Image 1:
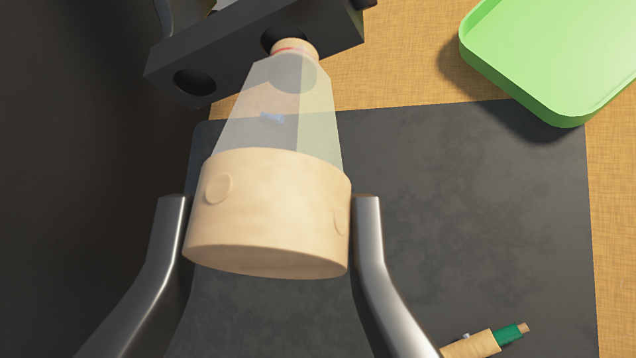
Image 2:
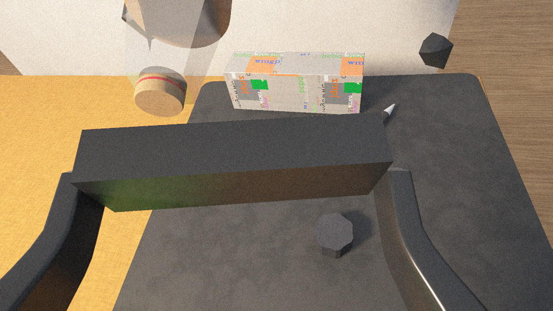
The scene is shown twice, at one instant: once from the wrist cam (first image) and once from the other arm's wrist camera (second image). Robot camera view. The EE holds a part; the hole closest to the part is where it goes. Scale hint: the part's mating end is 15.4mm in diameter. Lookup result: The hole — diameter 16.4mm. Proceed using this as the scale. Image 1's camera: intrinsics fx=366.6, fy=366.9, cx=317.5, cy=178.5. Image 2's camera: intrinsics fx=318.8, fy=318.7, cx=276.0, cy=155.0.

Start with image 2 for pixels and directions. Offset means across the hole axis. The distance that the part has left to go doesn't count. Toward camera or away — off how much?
2 mm toward the camera.

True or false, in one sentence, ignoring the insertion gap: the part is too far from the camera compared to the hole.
False, it is not too far from the camera.

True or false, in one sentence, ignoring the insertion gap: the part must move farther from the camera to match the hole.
True, it must move farther from the camera.

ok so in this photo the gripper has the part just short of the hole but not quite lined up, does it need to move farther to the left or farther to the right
farther to the right

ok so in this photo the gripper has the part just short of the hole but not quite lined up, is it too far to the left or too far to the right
too far to the left

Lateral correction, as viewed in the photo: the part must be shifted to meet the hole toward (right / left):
Right

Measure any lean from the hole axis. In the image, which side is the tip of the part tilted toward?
Left

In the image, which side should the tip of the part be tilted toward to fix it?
Right

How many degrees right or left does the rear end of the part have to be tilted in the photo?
4° left.
